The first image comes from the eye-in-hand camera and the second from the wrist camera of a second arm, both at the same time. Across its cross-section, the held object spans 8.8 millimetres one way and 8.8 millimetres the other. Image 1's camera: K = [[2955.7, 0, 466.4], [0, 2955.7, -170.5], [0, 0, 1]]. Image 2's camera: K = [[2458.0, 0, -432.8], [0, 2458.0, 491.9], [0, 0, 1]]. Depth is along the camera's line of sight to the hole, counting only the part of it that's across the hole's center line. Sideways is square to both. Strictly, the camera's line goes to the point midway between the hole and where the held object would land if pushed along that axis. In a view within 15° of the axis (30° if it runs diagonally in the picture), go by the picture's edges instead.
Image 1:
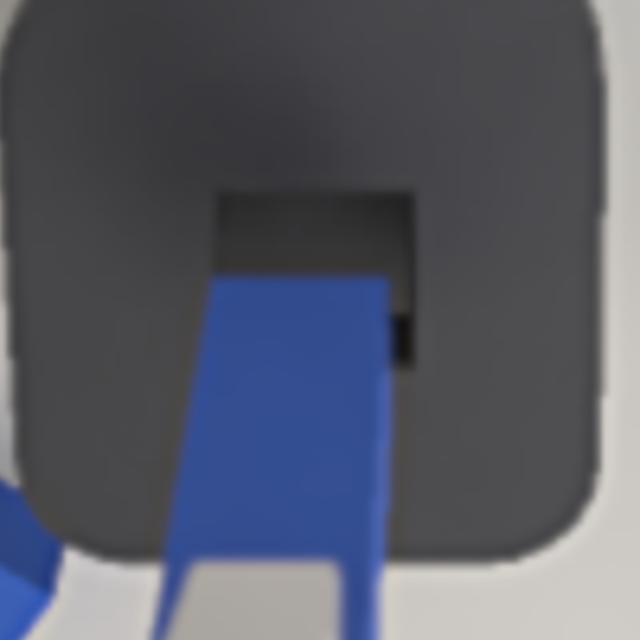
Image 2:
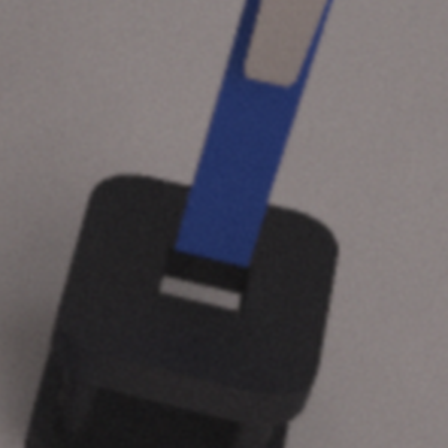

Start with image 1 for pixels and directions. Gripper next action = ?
It's lined up and straight, so slide it straight in.
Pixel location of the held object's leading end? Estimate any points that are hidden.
[302, 352]
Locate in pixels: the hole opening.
[314, 280]
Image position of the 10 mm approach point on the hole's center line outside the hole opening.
[305, 376]
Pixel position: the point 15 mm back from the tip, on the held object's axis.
[285, 512]
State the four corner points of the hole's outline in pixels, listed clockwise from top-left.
[217, 195], [408, 195], [409, 363], [222, 364]
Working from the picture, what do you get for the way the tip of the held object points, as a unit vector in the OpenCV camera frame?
[0.00, -0.33, 0.95]
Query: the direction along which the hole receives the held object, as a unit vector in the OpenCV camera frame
[0.00, -0.33, 0.94]
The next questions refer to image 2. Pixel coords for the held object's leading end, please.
[215, 237]
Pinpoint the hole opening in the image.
[204, 280]
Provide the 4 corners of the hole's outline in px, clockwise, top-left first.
[171, 245], [250, 263], [239, 315], [158, 296]
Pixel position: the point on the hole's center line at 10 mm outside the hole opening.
[223, 220]
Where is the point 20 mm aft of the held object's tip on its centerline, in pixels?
[254, 109]
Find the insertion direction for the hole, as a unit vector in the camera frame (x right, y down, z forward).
[-0.03, 0.67, 0.74]
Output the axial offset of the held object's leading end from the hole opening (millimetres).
7.2 mm
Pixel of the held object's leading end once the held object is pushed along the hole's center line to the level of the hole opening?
[202, 280]
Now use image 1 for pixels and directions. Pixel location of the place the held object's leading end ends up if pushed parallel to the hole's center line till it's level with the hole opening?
[308, 284]
